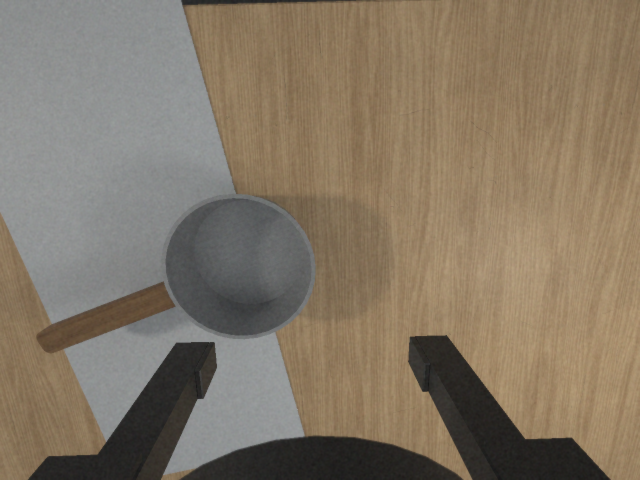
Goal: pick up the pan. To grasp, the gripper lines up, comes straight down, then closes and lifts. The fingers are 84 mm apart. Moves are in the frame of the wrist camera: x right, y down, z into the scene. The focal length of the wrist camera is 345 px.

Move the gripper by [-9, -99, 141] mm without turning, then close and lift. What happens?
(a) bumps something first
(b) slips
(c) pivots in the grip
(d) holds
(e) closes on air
e

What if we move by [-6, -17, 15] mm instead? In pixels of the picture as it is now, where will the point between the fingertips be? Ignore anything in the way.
[301, 306]

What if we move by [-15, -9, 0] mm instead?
[279, 331]

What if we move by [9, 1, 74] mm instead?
[329, 316]

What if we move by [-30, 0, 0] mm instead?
[244, 351]

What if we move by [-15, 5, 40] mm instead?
[286, 337]

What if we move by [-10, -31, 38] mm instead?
[296, 272]

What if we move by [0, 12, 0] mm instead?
[313, 380]

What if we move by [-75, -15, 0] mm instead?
[141, 317]
